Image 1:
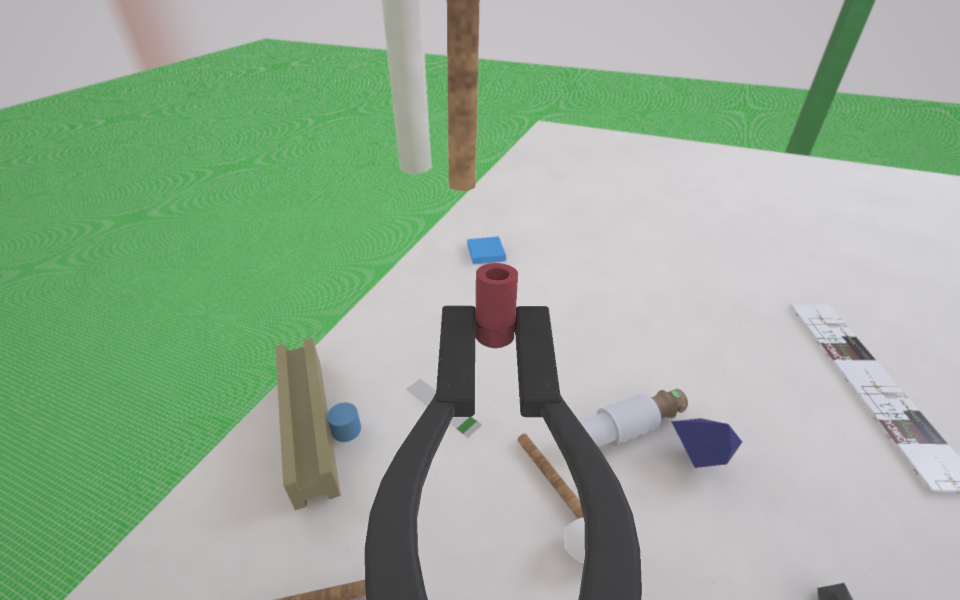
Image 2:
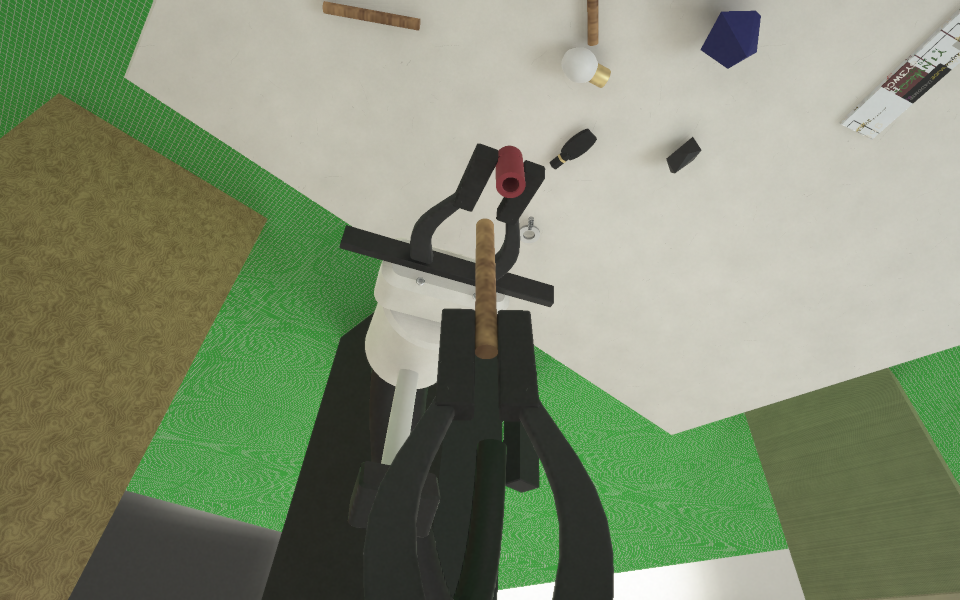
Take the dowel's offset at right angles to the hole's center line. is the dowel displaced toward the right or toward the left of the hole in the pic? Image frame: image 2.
toward the left

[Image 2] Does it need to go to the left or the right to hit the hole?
right

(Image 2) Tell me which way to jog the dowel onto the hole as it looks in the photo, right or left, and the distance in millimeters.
Right, 11 millimeters
